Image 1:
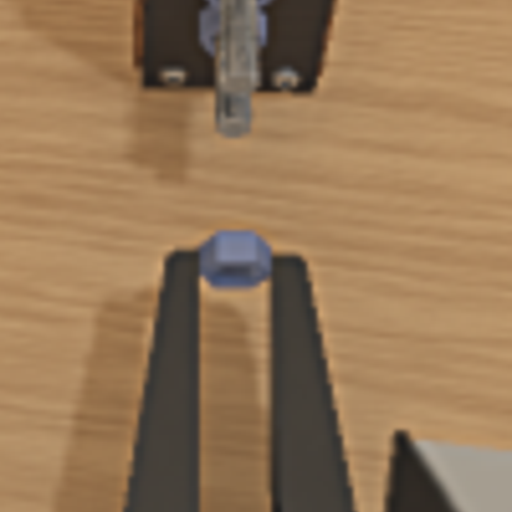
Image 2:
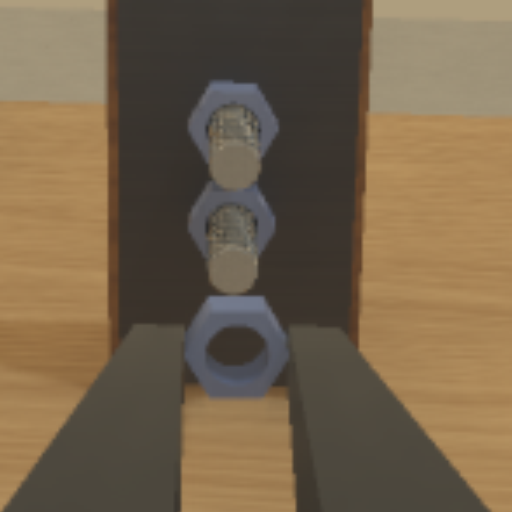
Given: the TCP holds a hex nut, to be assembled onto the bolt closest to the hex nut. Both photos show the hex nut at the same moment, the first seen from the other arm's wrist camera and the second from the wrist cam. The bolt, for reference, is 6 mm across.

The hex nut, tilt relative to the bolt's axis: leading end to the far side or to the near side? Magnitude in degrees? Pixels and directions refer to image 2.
1° to the near side
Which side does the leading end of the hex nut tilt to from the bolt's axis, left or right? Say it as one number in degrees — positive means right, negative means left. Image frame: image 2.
-2
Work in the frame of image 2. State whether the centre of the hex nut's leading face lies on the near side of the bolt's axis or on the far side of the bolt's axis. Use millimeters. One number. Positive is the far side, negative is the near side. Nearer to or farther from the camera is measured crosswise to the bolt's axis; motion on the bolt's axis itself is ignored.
0.3
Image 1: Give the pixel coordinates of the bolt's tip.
(233, 129)
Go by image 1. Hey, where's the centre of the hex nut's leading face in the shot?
(233, 245)
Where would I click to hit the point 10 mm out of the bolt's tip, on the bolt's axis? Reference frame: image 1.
(233, 184)
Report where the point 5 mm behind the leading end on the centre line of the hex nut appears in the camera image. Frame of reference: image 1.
(235, 274)
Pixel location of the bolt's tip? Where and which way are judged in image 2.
(233, 271)
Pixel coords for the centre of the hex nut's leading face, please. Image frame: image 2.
(234, 337)
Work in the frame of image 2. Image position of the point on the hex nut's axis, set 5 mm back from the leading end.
(237, 354)
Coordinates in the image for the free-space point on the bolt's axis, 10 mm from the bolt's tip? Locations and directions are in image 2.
(234, 301)
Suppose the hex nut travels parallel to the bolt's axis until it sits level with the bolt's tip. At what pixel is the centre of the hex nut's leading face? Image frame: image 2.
(232, 274)
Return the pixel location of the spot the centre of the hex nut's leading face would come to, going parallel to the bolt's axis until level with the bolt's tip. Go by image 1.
(233, 130)
